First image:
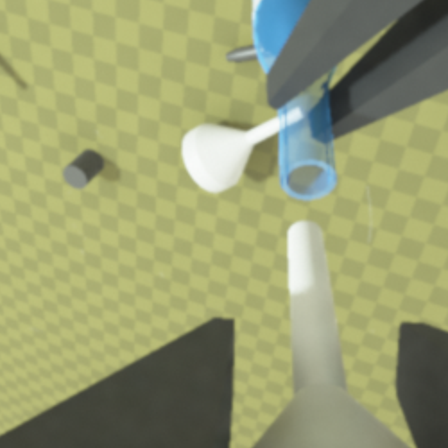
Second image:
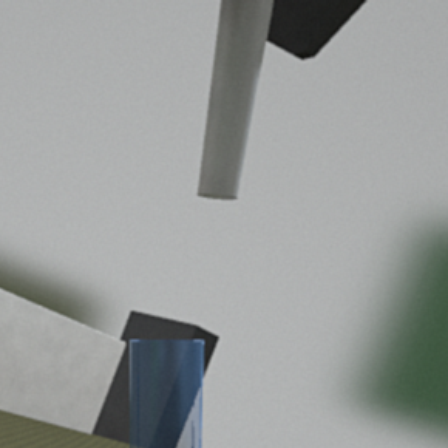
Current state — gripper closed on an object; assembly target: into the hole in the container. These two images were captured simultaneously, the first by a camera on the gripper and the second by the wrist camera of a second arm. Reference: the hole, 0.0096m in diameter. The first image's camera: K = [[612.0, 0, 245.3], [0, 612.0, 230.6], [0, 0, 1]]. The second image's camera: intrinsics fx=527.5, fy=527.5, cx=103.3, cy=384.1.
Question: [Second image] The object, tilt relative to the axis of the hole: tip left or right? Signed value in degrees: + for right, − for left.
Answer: -7
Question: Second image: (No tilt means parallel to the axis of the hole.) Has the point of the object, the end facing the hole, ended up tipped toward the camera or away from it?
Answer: Away from it
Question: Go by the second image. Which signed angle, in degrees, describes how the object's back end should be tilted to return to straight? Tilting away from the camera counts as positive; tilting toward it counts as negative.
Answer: +7°
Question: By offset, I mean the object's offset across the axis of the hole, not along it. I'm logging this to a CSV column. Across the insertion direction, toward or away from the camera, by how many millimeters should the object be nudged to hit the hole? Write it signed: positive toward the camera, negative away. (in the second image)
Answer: -3.5
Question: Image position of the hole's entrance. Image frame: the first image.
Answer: (308, 180)
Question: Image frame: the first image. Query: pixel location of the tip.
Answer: (305, 234)
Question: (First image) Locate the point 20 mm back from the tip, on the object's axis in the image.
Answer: (312, 314)
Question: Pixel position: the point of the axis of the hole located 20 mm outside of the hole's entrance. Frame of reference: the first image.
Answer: (312, 251)
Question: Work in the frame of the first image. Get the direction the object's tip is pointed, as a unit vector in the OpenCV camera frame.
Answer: [0.01, -0.64, 0.77]
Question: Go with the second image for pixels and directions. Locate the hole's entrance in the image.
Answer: (166, 340)
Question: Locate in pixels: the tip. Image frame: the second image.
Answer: (217, 196)
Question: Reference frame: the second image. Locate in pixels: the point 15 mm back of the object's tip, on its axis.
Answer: (233, 91)
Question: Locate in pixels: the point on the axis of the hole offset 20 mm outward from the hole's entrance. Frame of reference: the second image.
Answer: (167, 218)
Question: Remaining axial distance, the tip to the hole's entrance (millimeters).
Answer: 22.3 mm
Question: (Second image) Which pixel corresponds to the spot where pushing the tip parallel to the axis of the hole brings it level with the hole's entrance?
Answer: (214, 340)
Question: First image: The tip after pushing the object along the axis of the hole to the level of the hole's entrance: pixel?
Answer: (300, 152)
